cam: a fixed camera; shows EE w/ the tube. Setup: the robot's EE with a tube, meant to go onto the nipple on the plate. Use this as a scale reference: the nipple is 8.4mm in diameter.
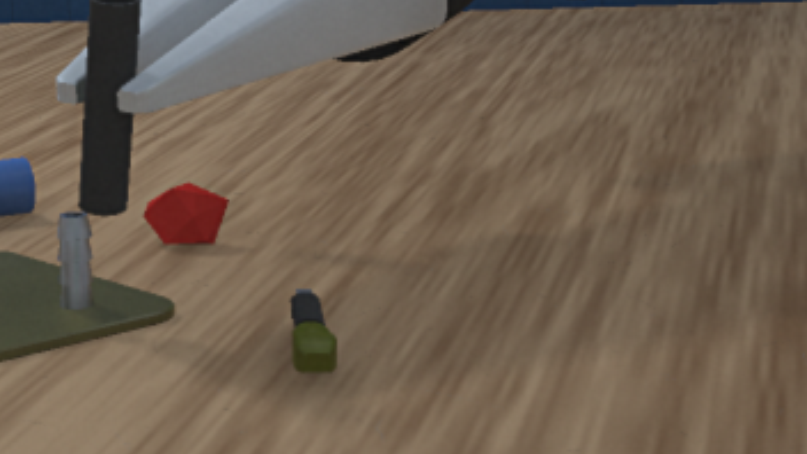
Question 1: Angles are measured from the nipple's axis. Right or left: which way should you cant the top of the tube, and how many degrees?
Left, 5 degrees
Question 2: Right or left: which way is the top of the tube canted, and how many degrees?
Right, 5 degrees
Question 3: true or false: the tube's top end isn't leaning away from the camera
true
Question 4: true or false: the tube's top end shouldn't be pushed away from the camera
false
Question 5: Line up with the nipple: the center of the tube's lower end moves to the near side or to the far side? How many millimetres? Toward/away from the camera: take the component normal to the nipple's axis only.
Can't tell exactly from this view: somewhere between 5.0 mm to the near side and 6.0 mm to the far side. A closer look or another angle would help.
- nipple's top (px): (73, 214)
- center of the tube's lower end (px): (102, 207)
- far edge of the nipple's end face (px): (73, 211)
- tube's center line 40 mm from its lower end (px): (113, 40)
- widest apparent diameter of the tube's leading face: 49 px
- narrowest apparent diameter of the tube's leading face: 18 px
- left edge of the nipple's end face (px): (59, 215)
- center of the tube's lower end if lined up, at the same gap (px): (73, 205)
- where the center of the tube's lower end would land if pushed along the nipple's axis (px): (103, 216)
